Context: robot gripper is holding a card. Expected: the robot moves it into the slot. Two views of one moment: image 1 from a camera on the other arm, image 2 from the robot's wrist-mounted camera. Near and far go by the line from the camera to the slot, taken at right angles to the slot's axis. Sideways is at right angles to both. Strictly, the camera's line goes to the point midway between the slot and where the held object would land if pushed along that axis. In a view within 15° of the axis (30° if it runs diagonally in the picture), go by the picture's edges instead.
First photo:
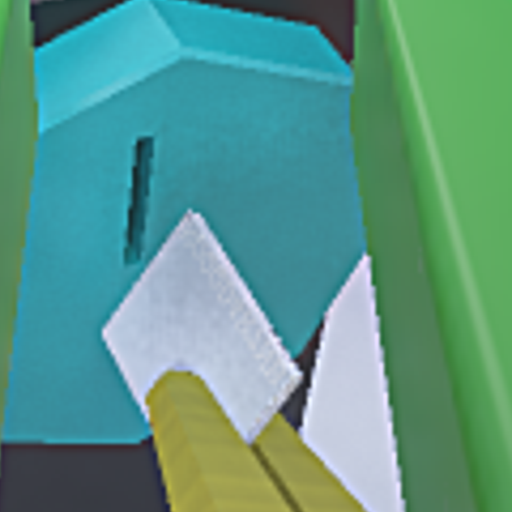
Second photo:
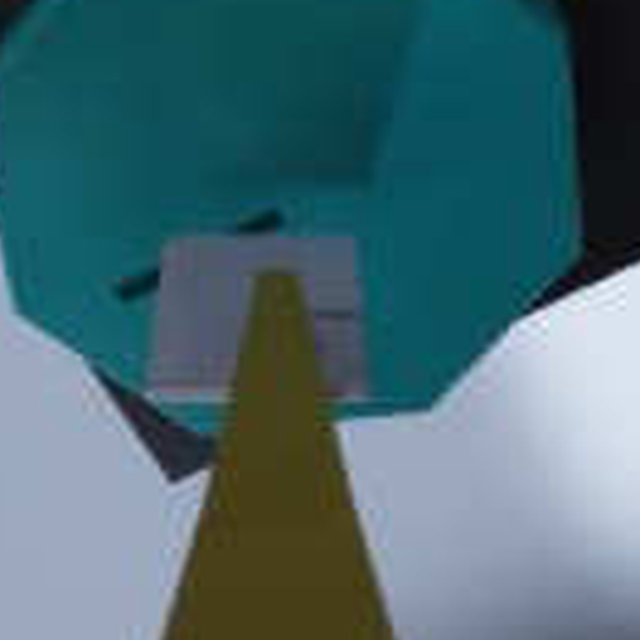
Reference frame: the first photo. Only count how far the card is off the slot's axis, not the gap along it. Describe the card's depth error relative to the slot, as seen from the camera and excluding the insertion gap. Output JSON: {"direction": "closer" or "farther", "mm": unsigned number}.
{"direction": "farther", "mm": 8.8}
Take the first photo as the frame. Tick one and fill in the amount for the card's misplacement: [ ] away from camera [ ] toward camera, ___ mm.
Away from camera, 8.8 mm
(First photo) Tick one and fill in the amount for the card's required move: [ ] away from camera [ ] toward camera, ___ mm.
Toward camera, 8.8 mm
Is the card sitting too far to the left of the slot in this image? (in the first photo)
Yes
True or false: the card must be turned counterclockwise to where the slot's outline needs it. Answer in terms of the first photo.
True
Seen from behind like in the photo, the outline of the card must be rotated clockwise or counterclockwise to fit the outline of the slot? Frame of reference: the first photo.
counterclockwise
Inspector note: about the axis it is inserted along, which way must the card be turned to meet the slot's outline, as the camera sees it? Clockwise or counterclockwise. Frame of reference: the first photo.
counterclockwise
